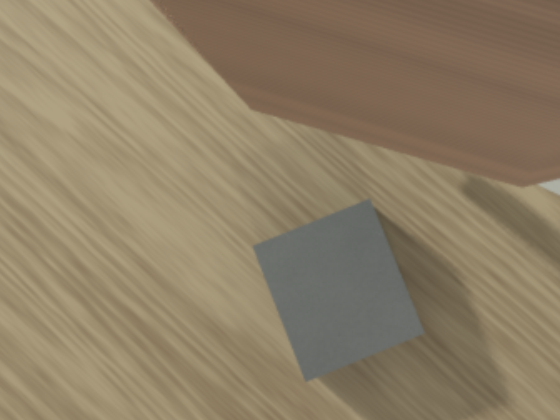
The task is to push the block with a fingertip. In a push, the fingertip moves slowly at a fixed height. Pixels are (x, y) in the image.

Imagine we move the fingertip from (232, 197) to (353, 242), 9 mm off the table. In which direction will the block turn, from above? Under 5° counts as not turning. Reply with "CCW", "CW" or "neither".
CW
